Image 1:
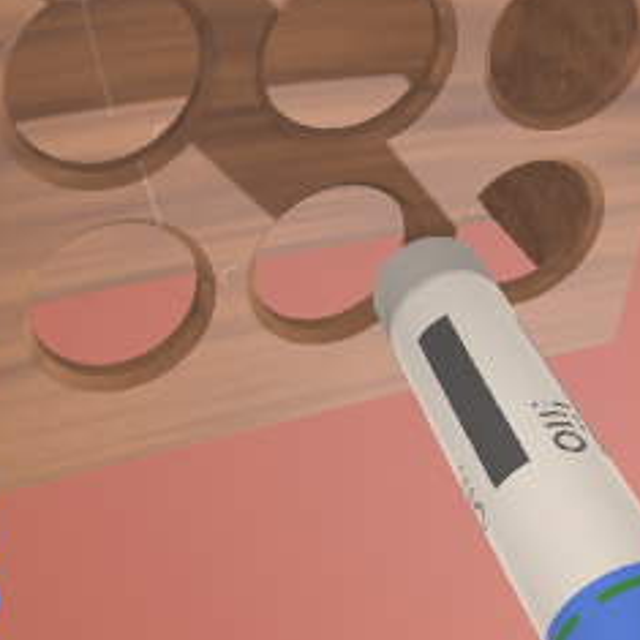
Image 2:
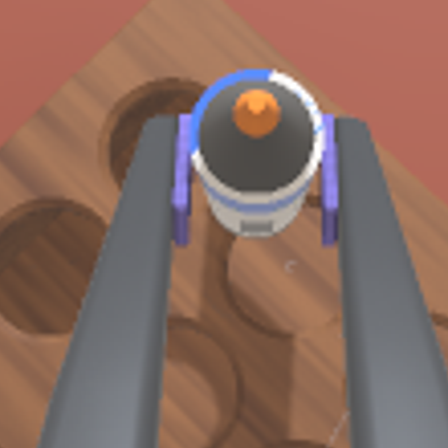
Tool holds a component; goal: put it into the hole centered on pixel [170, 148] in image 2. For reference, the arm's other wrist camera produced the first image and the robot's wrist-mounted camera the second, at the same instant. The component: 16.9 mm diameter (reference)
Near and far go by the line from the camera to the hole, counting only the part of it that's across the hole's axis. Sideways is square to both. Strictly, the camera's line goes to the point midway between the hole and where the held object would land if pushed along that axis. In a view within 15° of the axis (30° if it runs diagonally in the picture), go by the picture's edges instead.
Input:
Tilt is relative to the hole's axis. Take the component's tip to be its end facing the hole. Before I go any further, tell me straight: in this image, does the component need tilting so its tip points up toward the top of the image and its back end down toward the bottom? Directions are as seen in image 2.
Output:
No
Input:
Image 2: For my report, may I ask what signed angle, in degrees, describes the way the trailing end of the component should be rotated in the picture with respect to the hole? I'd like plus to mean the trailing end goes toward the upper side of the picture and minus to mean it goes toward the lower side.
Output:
+7°
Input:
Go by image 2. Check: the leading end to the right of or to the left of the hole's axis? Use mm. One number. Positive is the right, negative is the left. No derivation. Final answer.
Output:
+15.9
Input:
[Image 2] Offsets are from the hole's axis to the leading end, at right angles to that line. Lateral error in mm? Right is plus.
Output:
15.9 mm
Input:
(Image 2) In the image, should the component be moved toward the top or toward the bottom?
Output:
Top
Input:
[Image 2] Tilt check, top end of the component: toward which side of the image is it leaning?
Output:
Right
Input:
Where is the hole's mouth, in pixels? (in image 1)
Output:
[530, 233]
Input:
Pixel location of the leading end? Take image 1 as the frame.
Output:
[426, 282]
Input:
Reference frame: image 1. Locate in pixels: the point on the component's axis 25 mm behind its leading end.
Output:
[486, 389]
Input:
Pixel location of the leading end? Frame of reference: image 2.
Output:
[255, 192]
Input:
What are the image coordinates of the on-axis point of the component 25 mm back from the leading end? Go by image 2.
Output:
[256, 179]
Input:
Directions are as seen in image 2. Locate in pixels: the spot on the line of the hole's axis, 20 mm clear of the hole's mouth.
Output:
[154, 121]
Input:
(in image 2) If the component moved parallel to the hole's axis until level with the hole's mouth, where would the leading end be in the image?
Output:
[256, 194]
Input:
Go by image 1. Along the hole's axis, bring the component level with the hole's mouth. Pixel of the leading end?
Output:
[422, 278]
